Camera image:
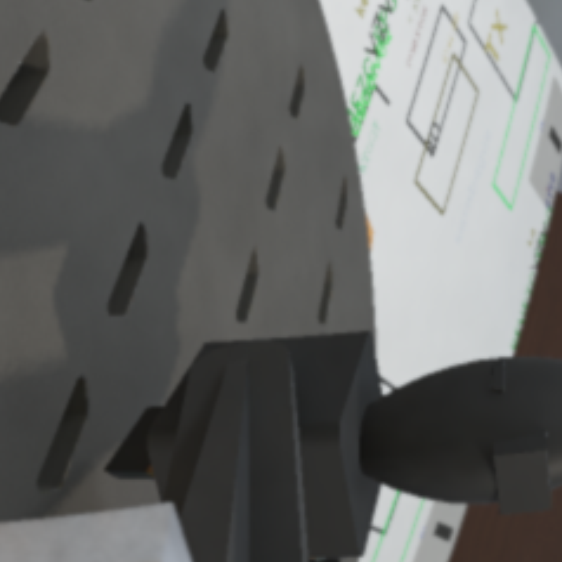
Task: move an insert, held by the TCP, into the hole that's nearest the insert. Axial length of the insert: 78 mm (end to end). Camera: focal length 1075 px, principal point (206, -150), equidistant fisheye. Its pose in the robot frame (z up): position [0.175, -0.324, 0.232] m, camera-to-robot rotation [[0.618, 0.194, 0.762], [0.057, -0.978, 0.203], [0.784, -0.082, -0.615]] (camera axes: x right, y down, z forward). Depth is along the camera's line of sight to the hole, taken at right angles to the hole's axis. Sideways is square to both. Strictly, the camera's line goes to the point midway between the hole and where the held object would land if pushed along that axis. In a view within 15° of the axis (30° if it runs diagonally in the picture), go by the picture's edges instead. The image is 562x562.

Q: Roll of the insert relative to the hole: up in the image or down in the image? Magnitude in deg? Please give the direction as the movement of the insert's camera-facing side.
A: 23 degrees up

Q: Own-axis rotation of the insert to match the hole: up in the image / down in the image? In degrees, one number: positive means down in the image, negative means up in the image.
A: +23

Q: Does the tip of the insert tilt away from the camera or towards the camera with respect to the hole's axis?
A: Towards

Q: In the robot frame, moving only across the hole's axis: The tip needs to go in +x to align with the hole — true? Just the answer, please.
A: No

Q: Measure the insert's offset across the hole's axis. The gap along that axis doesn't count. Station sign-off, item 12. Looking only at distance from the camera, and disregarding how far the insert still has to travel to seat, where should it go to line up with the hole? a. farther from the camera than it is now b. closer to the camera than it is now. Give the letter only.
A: b

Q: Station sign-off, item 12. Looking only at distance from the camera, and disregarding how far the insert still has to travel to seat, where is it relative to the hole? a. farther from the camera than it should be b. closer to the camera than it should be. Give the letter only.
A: a

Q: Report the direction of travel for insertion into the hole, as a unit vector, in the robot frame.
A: [-0.27, -0.22, -0.94]

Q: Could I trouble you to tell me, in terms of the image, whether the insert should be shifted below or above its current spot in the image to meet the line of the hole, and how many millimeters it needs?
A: Above, 1.3 mm

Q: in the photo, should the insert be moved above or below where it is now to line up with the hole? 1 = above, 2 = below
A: 1

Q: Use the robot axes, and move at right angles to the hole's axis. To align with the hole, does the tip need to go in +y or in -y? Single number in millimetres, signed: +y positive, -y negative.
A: +1.7

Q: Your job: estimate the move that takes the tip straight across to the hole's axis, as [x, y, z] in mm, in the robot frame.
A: [-1.4, 1.7, 0.0]
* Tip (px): (128, 446)
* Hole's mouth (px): (67, 438)
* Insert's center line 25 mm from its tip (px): (276, 443)
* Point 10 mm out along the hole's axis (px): (120, 438)
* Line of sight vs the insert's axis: 67 degrees
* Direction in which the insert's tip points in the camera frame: [-0.94, 0.19, 0.27]

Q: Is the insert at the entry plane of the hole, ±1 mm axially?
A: No
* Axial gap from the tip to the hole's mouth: 10.5 mm
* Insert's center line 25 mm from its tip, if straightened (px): (272, 442)
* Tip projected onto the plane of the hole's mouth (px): (73, 445)
